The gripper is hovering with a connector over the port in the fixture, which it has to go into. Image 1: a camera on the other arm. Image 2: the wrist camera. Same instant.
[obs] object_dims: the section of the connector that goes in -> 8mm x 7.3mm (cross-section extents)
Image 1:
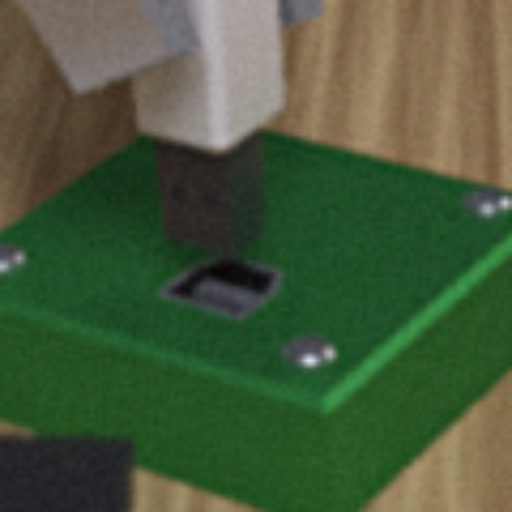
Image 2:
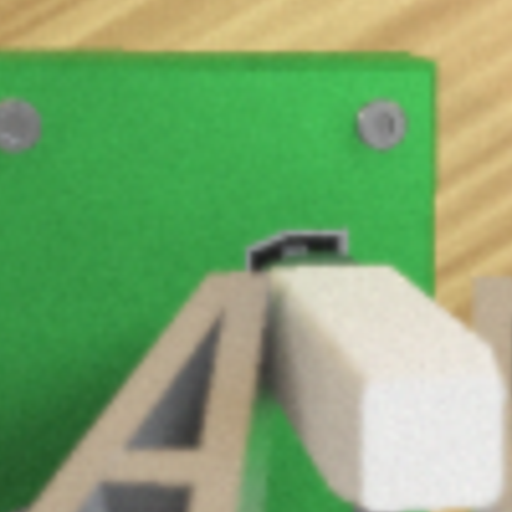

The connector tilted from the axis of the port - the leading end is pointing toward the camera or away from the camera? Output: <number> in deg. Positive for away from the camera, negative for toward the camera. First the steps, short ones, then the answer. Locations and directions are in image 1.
Leading end at x=221, y=233
20 mm back along its center line: x=204, y=40
If it were straight, that would be at x=205, y=40
The difference has a component of 0.4 px toward the camera
At about 4.72 px/mm, that's 0.4 / 4.72 = 0.1 mm
Its tail end leans asin(0.1 / 20) = 0° that way
Answer: 0
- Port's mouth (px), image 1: x=226, y=285
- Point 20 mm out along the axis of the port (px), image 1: x=210, y=95
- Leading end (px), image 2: x=304, y=298
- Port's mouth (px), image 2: x=296, y=284
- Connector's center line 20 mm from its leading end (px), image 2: x=349, y=349
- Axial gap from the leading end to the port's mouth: 5.4 mm
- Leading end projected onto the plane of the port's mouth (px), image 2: x=294, y=286
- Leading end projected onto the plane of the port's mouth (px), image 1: x=226, y=283
